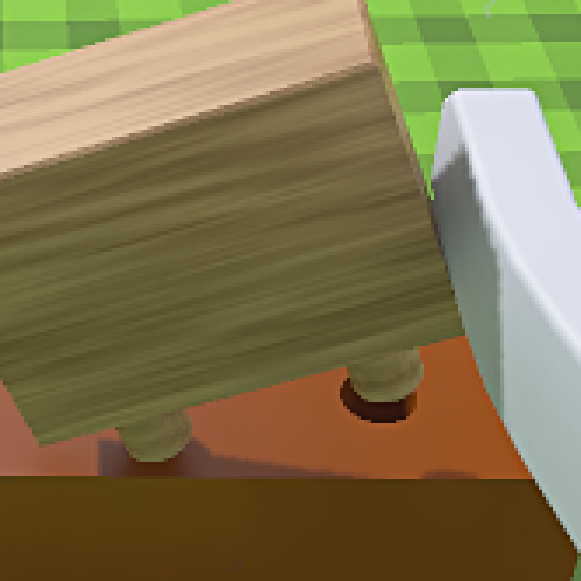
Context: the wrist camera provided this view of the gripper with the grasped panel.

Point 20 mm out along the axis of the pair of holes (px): (280, 245)
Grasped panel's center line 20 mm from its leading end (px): (211, 271)
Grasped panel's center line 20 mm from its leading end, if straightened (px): (289, 250)
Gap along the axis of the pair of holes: 5.4 mm
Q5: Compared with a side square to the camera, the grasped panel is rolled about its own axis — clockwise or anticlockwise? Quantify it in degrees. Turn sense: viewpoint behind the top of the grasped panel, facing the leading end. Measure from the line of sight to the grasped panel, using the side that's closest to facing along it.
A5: 12° clockwise
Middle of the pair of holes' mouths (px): (265, 396)
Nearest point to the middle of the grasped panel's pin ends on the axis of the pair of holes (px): (269, 357)
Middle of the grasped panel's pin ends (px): (273, 408)
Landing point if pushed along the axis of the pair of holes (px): (269, 447)
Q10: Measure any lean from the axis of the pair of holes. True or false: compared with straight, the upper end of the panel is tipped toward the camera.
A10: True
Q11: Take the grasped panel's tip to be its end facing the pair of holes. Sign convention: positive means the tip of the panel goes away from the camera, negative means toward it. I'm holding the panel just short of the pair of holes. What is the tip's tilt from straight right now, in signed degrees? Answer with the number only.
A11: 7
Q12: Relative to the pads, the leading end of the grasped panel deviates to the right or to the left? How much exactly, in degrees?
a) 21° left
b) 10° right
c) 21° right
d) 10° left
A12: c
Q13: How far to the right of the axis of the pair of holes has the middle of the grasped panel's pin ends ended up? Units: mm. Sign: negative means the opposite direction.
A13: 0.9
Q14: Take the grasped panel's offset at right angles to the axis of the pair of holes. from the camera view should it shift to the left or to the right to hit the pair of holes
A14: to the left
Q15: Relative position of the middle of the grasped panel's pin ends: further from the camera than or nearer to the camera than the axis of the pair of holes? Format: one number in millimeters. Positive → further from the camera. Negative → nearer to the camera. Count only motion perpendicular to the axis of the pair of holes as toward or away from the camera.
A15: -7.3
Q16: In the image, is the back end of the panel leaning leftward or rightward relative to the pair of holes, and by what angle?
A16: Leftward, 20°
